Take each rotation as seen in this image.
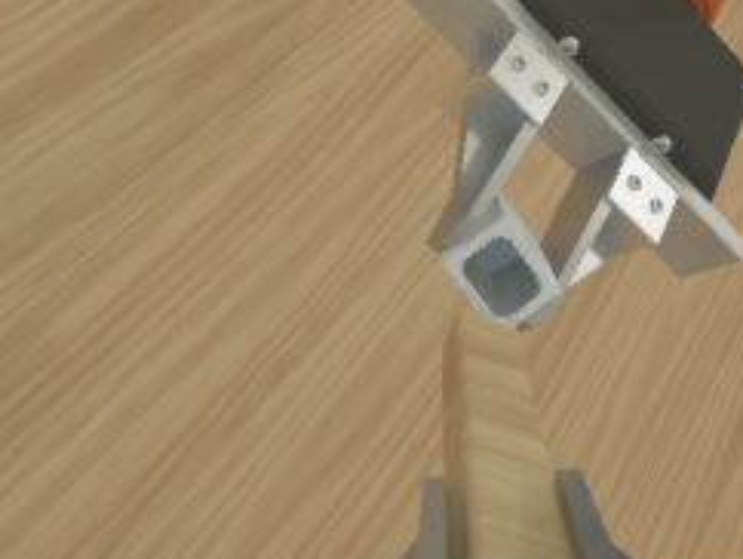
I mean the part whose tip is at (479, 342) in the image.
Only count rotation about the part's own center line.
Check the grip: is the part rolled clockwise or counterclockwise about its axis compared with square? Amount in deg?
22 degrees clockwise

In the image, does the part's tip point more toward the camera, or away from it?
away

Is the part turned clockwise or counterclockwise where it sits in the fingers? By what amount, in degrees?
22 degrees clockwise
